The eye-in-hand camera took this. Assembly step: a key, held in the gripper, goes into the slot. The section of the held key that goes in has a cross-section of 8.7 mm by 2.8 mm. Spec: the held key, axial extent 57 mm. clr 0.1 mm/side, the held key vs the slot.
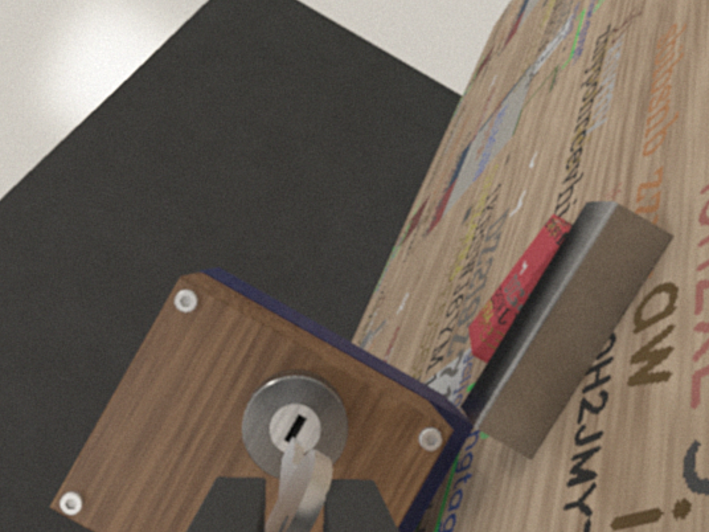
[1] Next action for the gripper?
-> It's lined up and straight, so slide it straight in.
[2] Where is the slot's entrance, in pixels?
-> (295, 429)
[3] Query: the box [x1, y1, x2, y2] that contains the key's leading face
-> [287, 437, 301, 450]
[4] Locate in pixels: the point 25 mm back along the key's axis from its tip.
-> (293, 477)
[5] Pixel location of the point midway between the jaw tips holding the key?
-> (294, 516)
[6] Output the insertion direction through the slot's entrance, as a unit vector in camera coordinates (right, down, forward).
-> [-0.02, -0.02, 1.00]
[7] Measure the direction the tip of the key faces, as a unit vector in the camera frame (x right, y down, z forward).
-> [-0.02, -0.02, 1.00]
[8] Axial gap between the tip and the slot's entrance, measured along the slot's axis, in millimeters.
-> 13.7 mm
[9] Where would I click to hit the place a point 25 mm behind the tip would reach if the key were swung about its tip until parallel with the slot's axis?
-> (293, 477)
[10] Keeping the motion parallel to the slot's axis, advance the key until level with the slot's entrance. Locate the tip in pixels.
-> (295, 429)
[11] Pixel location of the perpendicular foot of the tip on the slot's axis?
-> (294, 443)
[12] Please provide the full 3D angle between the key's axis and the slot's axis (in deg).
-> 0.2 degrees
